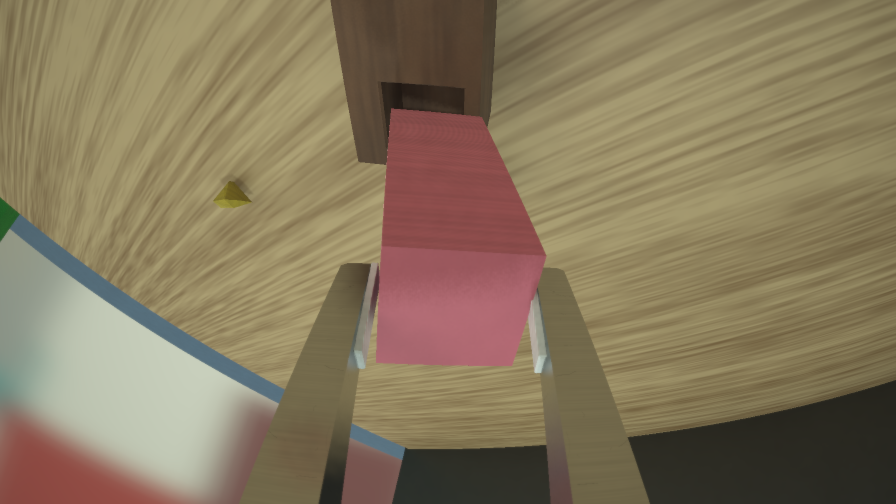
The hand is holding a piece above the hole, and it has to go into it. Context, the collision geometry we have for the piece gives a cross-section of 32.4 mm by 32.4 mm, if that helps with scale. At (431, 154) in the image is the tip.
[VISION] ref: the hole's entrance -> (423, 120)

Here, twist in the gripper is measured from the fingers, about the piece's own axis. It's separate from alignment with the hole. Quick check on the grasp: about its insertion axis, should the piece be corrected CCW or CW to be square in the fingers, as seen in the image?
CCW

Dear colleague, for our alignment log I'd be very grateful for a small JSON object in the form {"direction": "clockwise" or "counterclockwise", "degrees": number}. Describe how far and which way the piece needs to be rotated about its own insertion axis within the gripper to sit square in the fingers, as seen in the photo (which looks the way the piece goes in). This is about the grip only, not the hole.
{"direction": "counterclockwise", "degrees": 7}

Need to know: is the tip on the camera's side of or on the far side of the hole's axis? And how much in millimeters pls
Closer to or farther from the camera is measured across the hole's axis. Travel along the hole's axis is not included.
camera's side, 2.6 mm

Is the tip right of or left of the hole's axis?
right

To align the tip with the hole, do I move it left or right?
left

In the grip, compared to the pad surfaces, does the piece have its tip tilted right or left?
left

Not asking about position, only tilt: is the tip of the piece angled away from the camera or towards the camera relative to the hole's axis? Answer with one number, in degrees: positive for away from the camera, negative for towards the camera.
22

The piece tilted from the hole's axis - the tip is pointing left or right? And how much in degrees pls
left, 9°

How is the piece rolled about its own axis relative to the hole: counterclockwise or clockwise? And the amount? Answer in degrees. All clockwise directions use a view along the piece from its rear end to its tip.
clockwise, 7°

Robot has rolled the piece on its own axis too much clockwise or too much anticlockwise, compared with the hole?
clockwise
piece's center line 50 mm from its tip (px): (441, 224)
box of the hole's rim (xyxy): [380, 83, 464, 155]
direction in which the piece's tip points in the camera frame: [-0.09, -0.57, 0.82]
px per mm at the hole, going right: 2.5
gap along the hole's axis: 20.2 mm
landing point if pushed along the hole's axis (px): (442, 121)
